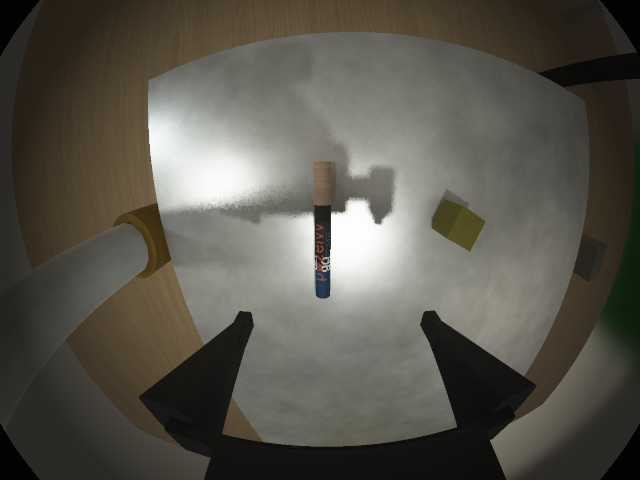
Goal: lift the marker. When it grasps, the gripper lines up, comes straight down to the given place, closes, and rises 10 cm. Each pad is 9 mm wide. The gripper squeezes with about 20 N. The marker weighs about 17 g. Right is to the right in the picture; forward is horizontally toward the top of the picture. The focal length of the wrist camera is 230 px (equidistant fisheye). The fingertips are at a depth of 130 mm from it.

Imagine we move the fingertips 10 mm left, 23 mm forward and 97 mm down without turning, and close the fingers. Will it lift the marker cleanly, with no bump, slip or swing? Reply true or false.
false
